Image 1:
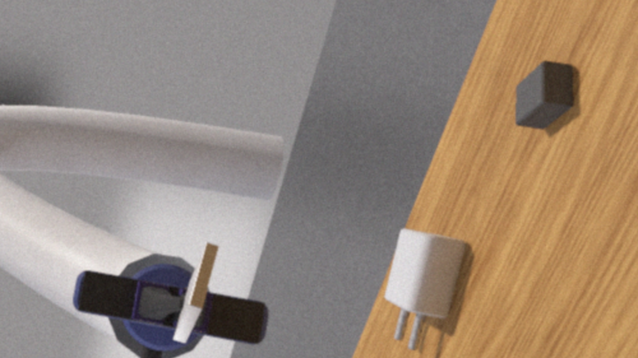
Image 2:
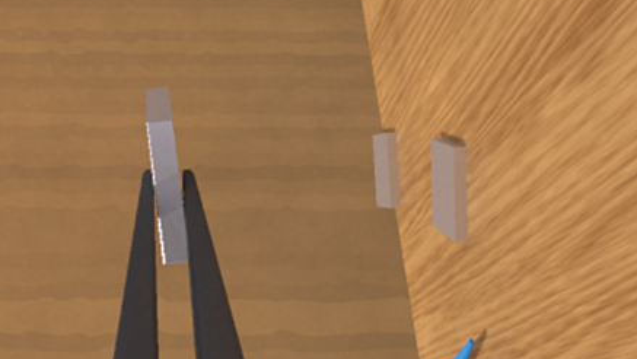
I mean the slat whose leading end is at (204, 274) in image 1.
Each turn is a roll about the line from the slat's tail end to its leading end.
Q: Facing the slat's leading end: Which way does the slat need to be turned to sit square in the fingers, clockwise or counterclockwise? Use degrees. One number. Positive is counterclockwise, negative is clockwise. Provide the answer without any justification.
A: 7

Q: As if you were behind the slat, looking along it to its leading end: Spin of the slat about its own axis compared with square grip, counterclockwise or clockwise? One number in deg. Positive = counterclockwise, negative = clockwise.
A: 7
